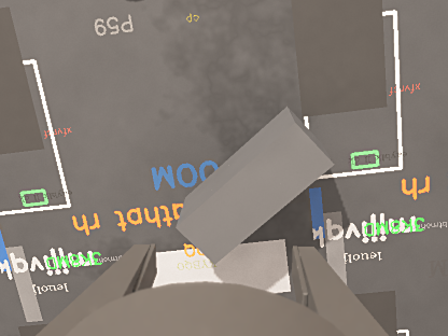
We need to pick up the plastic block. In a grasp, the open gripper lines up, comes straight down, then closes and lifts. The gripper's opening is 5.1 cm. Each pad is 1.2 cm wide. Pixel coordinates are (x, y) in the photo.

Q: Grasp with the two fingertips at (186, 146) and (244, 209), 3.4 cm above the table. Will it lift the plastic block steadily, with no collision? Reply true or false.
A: false
